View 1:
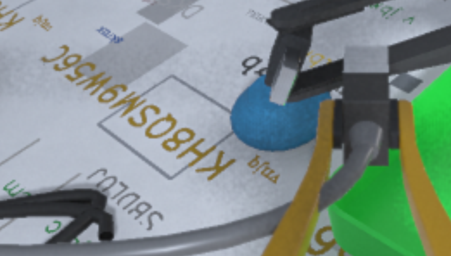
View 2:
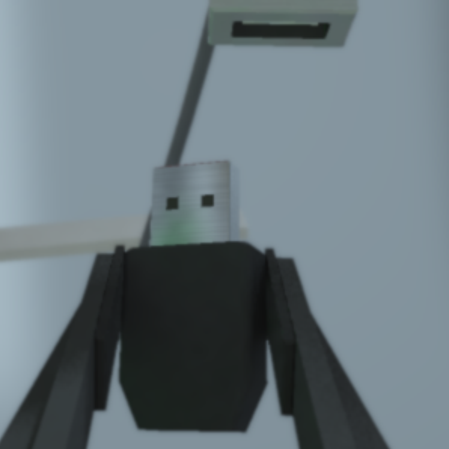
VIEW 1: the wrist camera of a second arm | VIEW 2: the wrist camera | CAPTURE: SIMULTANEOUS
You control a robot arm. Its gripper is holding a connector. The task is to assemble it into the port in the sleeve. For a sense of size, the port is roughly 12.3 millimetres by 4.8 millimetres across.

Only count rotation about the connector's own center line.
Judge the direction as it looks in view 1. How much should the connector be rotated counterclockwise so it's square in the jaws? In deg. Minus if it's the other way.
21
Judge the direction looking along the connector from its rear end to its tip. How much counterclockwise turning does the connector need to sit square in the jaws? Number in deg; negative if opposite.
-21
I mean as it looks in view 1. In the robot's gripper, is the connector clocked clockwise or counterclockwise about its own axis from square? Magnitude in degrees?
21 degrees clockwise
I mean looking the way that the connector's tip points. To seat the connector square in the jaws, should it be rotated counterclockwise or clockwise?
Clockwise
